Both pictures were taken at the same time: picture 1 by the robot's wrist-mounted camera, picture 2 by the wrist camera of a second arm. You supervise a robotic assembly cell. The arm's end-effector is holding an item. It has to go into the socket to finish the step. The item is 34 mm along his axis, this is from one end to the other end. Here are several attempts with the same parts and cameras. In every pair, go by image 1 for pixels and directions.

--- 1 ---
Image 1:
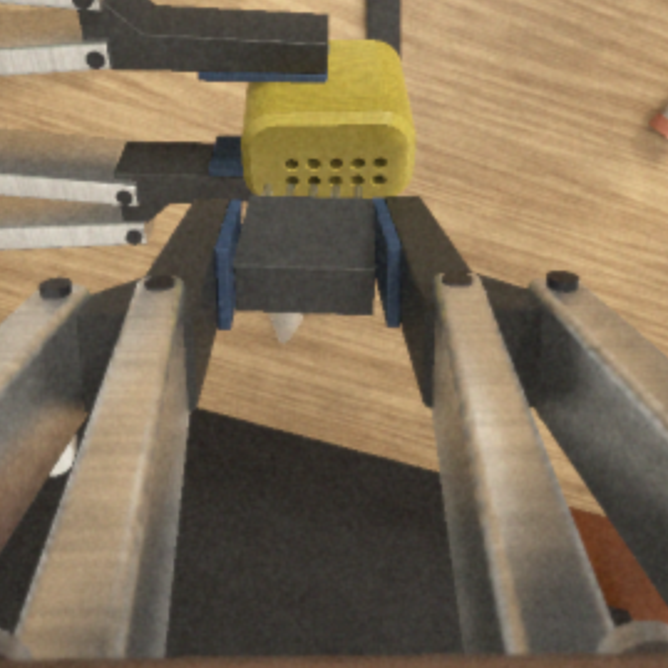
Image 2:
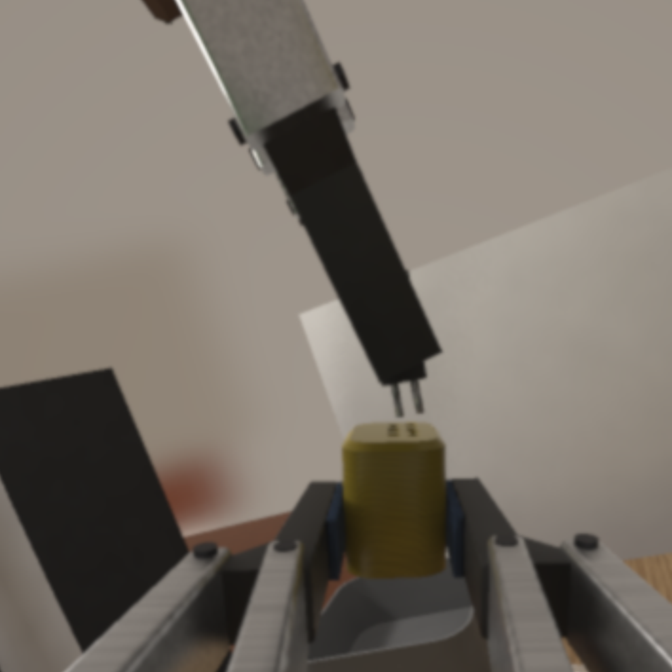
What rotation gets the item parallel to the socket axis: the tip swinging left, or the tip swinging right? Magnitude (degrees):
left, 3 degrees
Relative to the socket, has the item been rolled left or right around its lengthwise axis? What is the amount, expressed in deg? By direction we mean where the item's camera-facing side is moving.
0 degrees
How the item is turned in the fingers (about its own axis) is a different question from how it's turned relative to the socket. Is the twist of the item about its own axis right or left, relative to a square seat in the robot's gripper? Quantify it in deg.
0 degrees
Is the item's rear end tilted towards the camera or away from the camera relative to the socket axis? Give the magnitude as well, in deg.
towards, 10 degrees
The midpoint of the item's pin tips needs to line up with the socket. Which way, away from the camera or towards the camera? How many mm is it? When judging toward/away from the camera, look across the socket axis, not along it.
towards, 1.5 mm

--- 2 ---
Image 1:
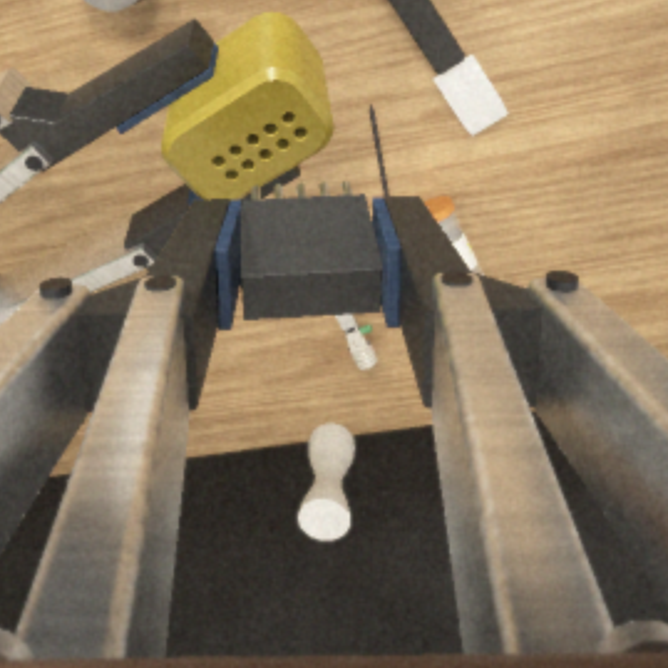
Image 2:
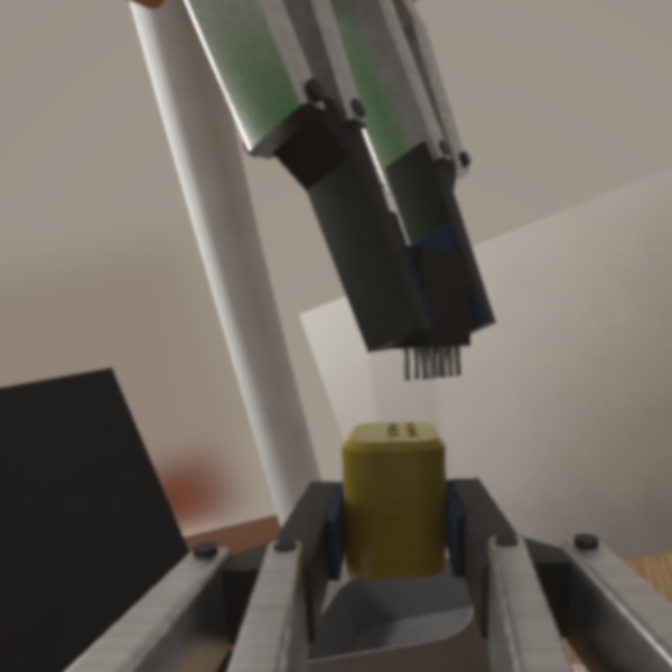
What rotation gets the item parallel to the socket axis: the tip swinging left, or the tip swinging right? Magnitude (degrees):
0 degrees
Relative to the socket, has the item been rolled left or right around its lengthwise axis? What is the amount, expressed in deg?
right, 33 degrees
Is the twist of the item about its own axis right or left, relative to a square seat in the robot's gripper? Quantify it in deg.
0 degrees
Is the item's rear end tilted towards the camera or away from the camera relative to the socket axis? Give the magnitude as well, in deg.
towards, 3 degrees
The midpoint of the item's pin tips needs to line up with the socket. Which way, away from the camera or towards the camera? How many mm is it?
towards, 4.9 mm

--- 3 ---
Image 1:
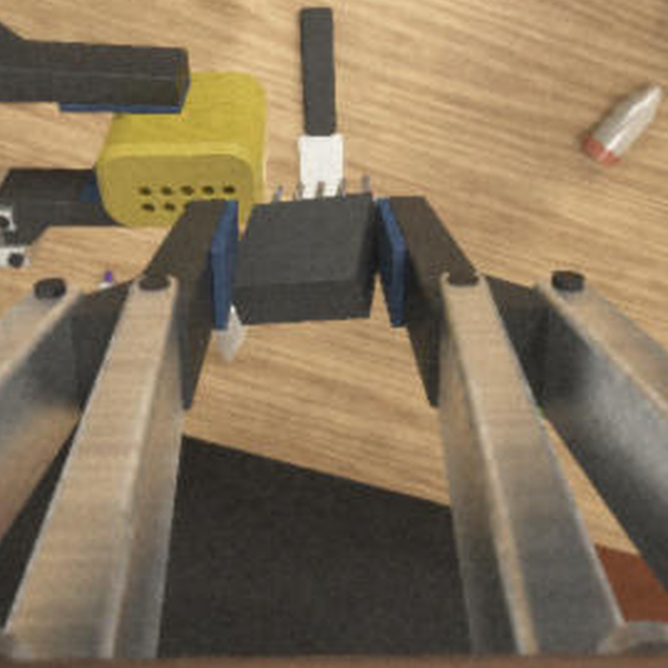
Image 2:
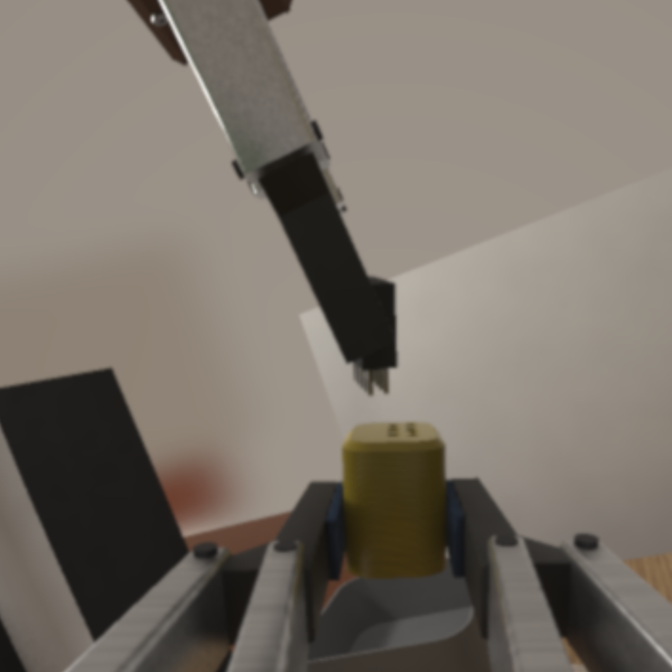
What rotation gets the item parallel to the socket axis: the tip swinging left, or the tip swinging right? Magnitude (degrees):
left, 11 degrees
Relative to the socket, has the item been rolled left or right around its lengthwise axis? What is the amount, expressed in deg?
left, 16 degrees
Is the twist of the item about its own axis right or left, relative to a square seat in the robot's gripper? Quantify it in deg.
left, 16 degrees
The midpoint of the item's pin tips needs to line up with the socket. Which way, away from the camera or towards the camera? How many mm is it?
away, 13.4 mm

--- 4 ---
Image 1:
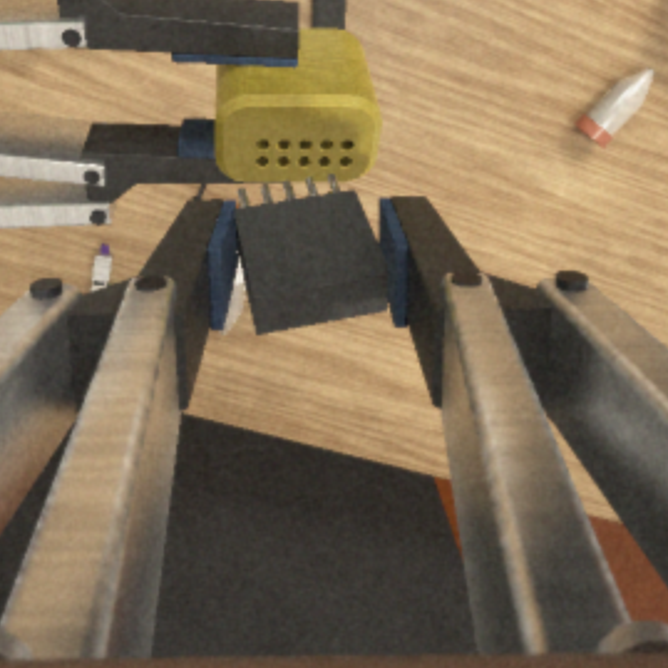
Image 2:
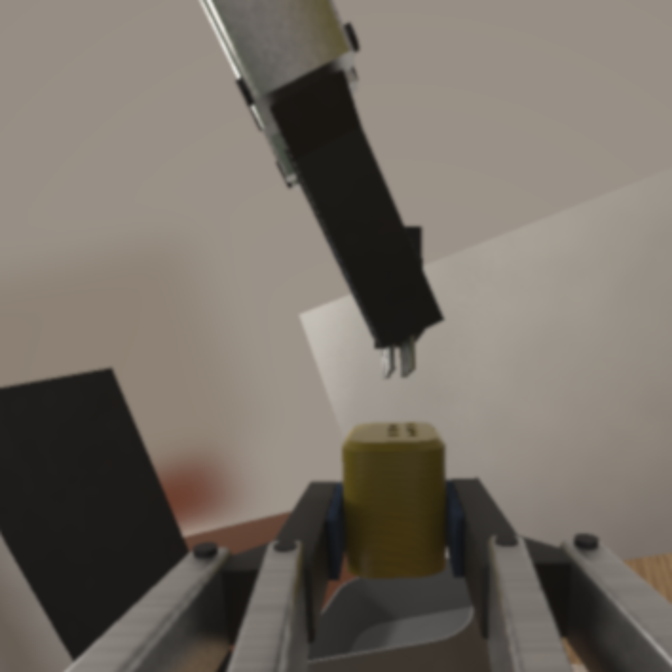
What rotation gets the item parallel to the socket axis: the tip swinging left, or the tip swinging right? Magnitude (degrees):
right, 8 degrees
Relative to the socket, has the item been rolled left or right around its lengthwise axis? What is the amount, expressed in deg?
left, 4 degrees
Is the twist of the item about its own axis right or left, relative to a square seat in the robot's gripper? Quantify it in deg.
0 degrees
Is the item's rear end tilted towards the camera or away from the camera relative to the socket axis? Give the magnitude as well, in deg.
away, 1 degree
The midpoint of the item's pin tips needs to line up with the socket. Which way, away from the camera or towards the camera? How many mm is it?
away, 1.7 mm
